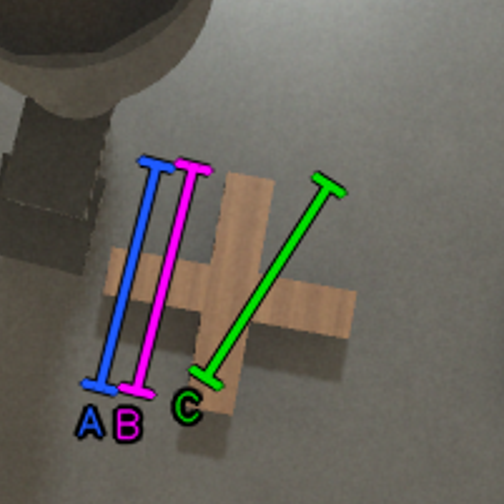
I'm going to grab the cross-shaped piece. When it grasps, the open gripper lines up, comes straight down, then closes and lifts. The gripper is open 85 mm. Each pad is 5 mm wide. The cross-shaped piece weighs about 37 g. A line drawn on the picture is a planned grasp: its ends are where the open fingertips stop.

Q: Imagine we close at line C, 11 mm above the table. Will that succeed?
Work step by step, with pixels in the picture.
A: Open fingertips: (205, 377) and (328, 185)
Way in: a finger hits the cross-shaped piece at (200, 375).
Answer: No.
